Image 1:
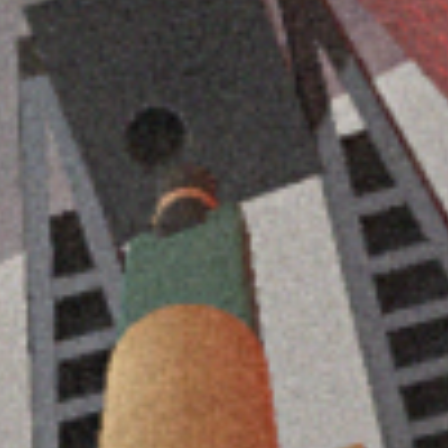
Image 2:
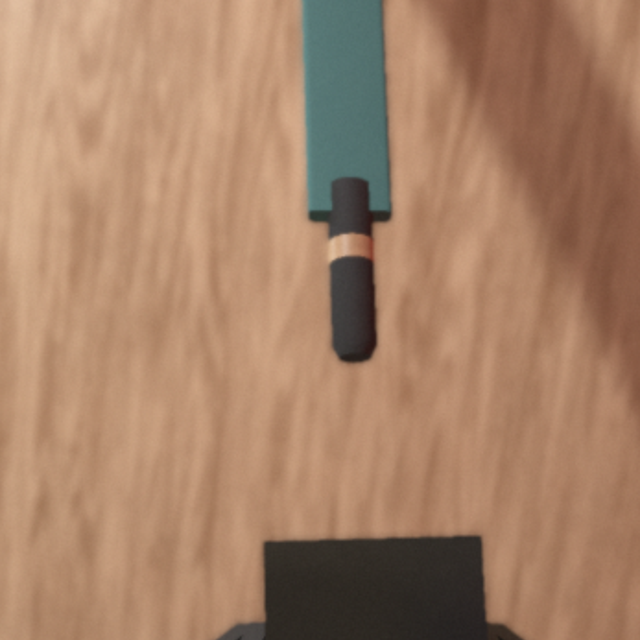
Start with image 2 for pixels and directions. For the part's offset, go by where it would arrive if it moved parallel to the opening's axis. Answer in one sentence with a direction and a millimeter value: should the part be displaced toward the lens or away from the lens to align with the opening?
It should be displaced 0.8 mm away from the lens.
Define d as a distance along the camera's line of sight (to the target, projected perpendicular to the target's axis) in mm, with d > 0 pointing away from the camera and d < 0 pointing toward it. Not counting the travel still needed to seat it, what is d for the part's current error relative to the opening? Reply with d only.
-0.8
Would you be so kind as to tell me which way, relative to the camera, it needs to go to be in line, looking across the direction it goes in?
Away from the camera
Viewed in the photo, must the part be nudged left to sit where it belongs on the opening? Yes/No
Yes
